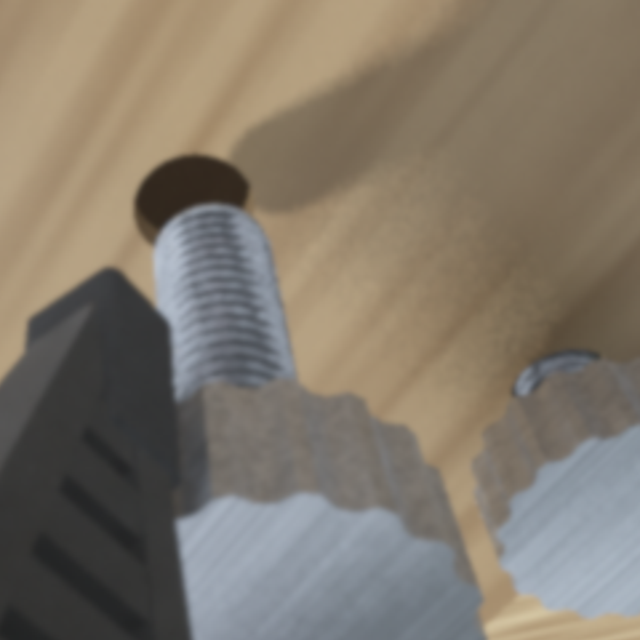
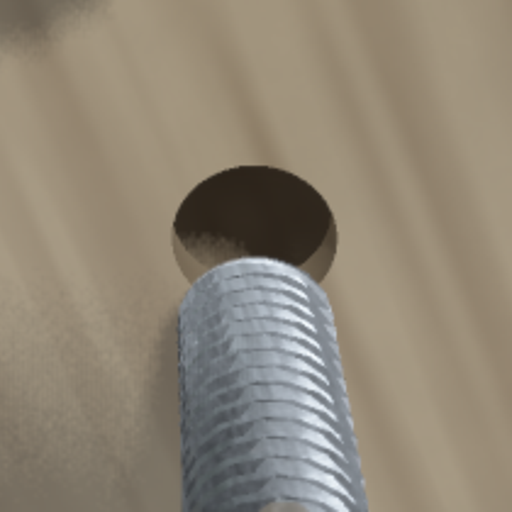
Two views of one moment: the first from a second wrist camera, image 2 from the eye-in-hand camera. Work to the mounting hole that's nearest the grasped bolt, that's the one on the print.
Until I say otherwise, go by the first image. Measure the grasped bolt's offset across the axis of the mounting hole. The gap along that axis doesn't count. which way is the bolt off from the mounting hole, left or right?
right
